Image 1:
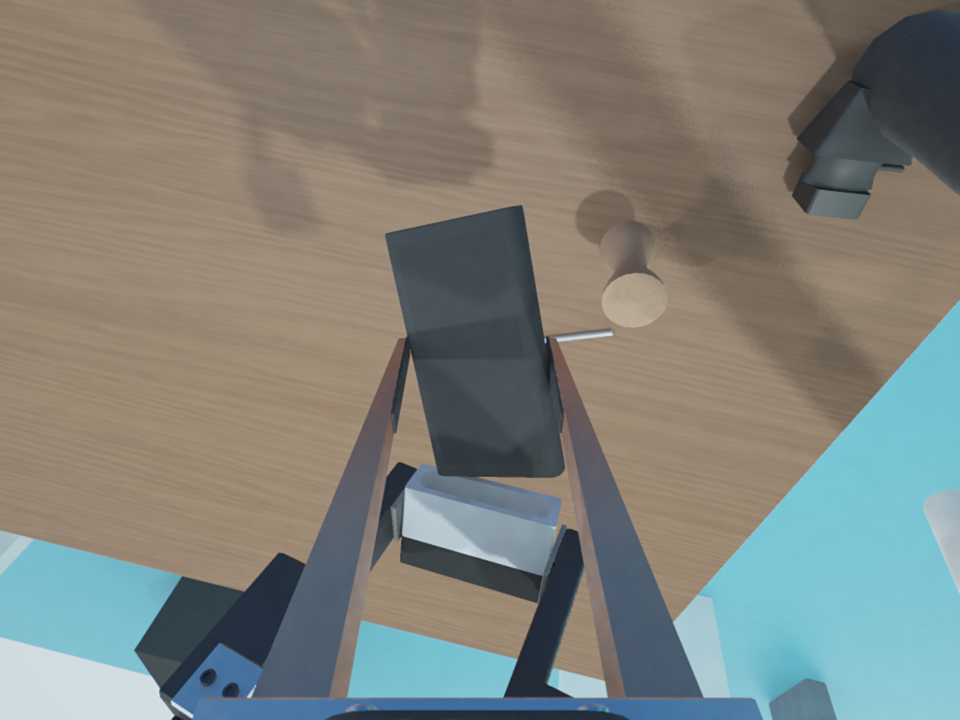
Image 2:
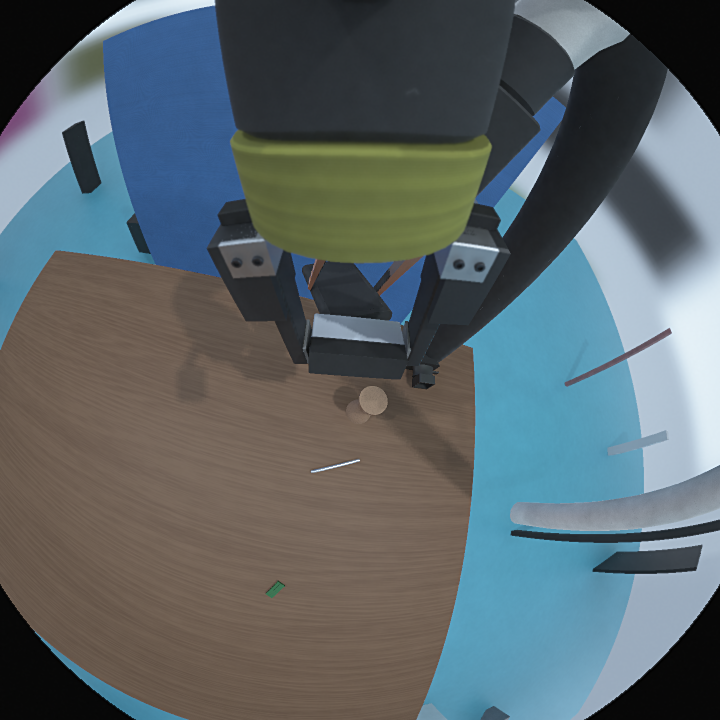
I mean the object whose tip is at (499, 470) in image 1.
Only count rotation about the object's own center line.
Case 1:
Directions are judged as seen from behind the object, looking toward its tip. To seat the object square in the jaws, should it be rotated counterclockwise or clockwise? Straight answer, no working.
counterclockwise
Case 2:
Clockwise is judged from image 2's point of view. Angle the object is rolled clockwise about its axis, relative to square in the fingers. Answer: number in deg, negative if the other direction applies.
-23
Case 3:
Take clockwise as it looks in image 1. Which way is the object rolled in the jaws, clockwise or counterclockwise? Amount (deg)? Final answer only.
clockwise, 23 deg
